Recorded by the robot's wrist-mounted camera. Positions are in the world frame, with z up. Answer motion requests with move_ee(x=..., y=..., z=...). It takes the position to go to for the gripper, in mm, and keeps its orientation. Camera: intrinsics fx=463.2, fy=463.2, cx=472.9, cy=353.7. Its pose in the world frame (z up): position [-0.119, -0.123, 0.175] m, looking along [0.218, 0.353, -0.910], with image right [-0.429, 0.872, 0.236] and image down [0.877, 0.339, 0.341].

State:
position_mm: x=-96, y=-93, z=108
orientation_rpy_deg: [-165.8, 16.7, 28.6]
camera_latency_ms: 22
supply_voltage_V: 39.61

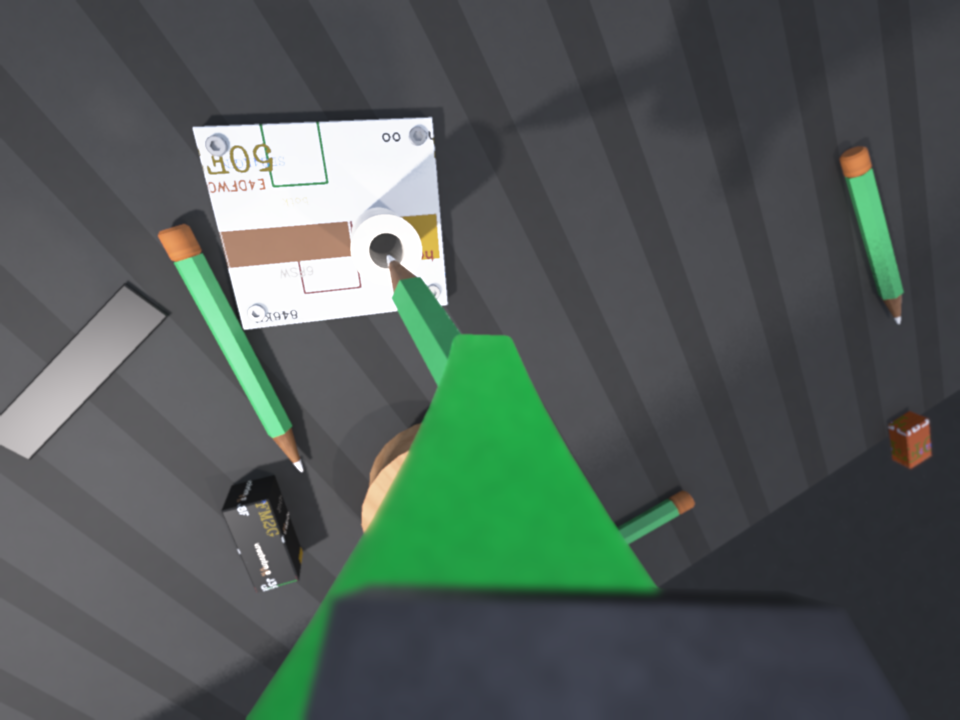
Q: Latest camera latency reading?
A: 22 ms
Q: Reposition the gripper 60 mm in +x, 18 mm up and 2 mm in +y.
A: move_ee(x=-36, y=-91, z=126)
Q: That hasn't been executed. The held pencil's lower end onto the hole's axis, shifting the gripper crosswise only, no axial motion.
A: move_ee(x=-96, y=-93, z=108)
